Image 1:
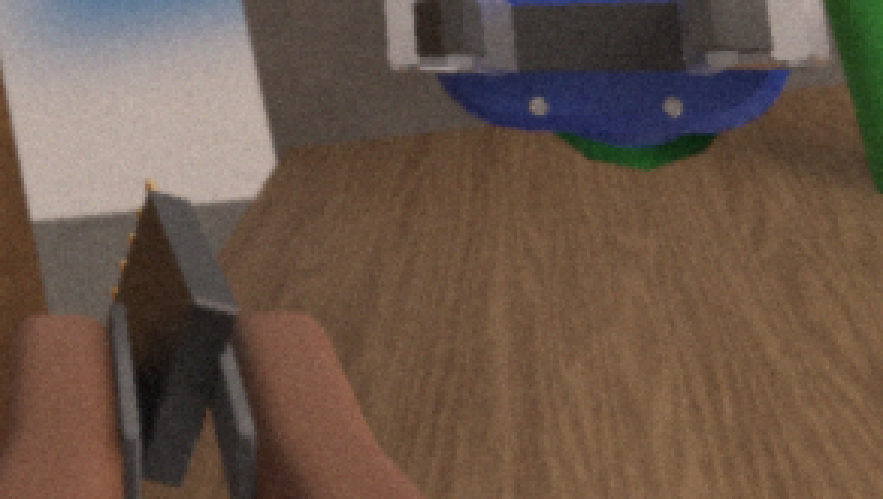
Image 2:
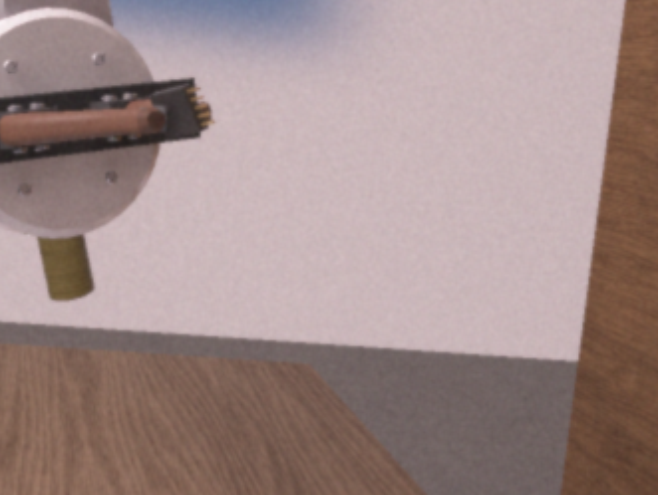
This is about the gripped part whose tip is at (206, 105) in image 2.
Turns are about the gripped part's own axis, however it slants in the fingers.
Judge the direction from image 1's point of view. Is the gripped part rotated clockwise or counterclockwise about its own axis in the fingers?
clockwise
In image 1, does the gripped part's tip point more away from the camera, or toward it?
away
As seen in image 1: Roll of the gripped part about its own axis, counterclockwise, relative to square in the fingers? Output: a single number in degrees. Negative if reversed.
-18
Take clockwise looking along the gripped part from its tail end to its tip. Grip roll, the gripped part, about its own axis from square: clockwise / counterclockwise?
clockwise
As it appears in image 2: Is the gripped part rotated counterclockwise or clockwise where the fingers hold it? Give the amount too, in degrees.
counterclockwise, 18°
